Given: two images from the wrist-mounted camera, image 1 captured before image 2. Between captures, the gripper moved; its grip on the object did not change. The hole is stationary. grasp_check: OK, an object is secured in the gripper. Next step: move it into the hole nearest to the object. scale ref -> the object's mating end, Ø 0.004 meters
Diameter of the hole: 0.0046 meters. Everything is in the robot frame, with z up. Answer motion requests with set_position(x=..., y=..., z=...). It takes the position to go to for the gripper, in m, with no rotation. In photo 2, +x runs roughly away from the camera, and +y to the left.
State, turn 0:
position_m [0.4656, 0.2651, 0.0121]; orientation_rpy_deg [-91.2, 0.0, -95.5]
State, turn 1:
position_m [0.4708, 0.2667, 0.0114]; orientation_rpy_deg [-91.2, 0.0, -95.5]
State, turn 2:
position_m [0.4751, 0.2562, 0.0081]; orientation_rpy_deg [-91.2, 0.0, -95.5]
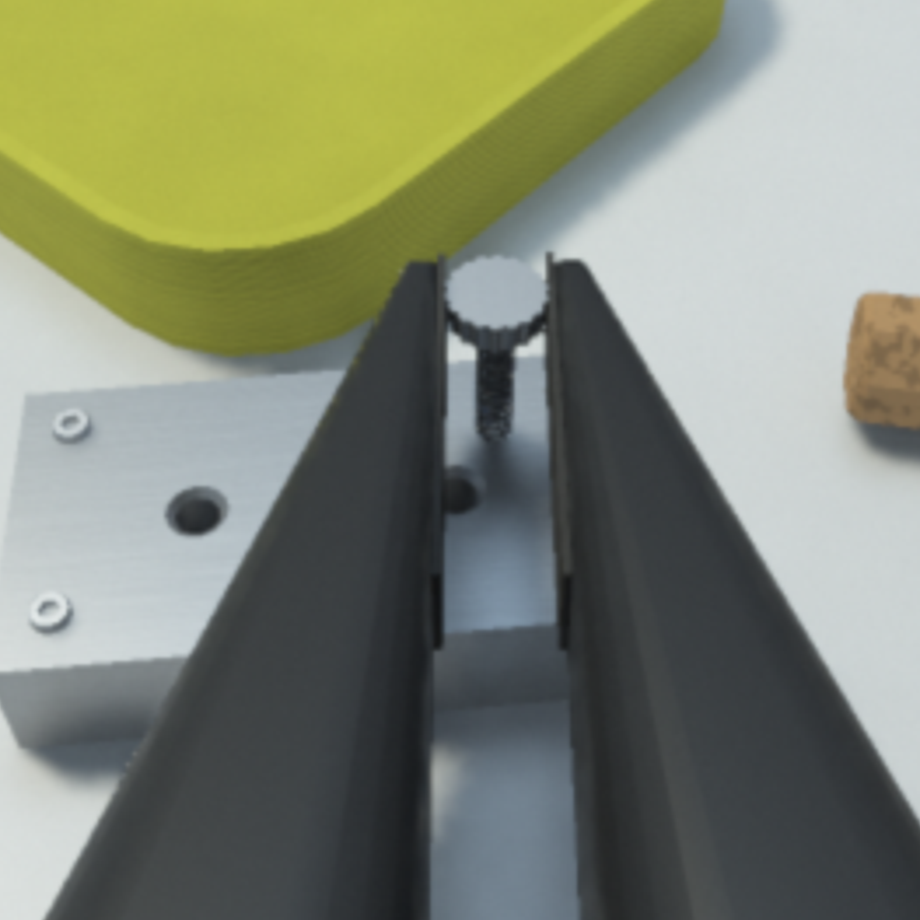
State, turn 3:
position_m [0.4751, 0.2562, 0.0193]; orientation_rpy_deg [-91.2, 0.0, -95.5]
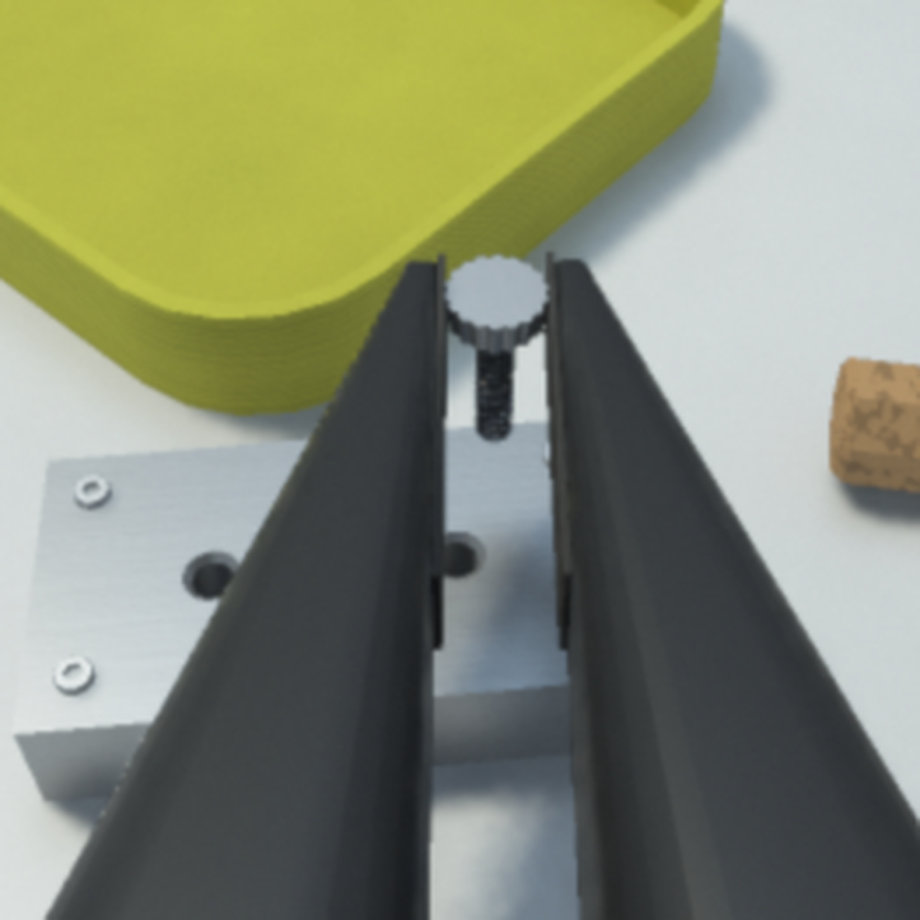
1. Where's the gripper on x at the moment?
0.4751
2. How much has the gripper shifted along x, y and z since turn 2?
[0.0000, 0.0000, 0.0112]
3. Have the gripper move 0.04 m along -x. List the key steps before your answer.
Now at [0.4751, 0.2562, 0.0193]
Move by [-0.0400, 0.0000, 0.0000]
x: 0.4751 - 0.0400 = 0.4351
y: 0.2562 + 0.0000 = 0.2562
z: 0.0193 + 0.0000 = 0.0193
Answer: set_position(x=0.4351, y=0.2562, z=0.0193)
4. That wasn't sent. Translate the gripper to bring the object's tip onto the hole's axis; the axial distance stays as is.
set_position(x=0.4689, y=0.2608, z=0.0193)
